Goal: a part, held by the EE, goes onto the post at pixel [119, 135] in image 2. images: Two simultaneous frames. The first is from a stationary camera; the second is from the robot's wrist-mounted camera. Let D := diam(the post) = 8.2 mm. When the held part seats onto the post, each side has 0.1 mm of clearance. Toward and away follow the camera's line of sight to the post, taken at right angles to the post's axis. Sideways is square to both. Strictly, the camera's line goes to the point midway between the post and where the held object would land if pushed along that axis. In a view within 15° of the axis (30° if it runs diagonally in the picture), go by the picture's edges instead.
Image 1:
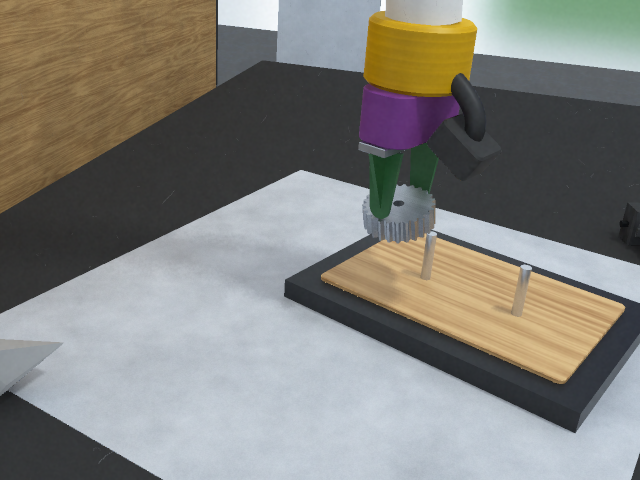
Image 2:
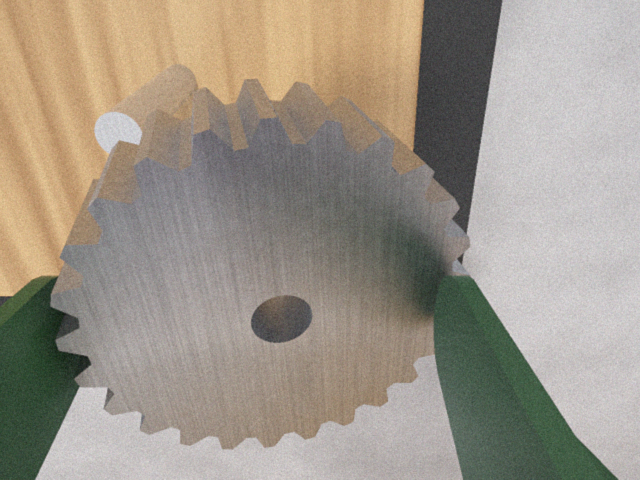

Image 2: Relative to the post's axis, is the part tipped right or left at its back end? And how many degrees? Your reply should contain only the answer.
11° right

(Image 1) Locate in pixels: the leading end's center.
[399, 222]

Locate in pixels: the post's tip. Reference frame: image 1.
[431, 233]

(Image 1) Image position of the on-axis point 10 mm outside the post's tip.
[433, 222]

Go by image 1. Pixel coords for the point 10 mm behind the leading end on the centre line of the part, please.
[399, 211]

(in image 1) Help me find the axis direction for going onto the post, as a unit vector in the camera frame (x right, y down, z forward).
[-0.06, 0.90, 0.43]

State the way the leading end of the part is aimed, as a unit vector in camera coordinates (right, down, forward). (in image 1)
[0.09, 0.81, 0.58]

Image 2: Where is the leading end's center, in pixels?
[265, 250]

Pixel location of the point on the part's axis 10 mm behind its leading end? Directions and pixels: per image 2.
[274, 286]

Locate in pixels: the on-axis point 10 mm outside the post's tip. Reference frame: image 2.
[94, 157]

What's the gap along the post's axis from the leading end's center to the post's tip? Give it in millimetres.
12.4 mm

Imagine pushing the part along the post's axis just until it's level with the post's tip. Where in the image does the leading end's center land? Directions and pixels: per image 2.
[271, 214]

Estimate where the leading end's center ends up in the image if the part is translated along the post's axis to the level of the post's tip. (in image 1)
[397, 236]
